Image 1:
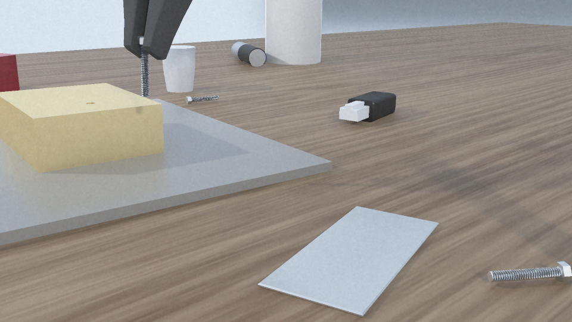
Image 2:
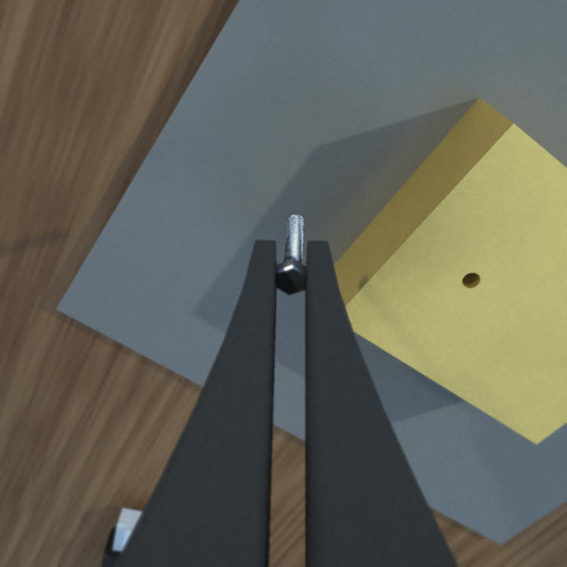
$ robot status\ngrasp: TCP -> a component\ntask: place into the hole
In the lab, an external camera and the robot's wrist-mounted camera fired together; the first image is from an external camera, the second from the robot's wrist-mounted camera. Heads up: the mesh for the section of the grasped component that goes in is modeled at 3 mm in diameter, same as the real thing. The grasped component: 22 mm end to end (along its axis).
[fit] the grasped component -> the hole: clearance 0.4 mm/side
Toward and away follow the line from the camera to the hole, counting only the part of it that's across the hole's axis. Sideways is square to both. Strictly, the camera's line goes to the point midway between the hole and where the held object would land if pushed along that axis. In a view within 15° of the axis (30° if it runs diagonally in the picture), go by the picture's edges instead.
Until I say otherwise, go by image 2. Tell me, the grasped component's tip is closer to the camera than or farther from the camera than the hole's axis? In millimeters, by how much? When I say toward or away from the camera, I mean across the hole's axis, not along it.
29 mm closer
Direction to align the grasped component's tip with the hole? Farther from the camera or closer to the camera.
Farther
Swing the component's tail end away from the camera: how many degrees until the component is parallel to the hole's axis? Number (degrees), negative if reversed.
+1
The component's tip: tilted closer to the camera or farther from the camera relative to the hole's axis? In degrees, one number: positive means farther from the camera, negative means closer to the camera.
+1
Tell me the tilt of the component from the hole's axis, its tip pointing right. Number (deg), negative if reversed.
+2
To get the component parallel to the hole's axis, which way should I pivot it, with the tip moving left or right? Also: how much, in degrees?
2 deg left
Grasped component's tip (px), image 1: [145, 96]
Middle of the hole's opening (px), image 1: [90, 103]
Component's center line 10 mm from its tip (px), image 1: [144, 70]
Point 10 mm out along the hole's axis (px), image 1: [88, 80]
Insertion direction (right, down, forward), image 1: [-0.01, 0.96, 0.29]
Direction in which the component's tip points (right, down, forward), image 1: [-0.05, 0.95, 0.31]
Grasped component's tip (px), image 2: [296, 221]
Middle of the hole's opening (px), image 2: [471, 280]
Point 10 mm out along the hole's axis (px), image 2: [485, 305]
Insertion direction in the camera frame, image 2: [0.02, -0.51, 0.86]
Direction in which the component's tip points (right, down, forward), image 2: [0.06, -0.50, 0.87]
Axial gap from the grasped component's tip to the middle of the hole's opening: 8 mm
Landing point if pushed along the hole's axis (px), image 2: [296, 204]
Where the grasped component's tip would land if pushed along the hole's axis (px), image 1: [146, 118]
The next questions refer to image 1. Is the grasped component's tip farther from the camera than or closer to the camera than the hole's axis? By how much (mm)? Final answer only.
35 mm closer
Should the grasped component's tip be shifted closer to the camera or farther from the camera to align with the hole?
Farther
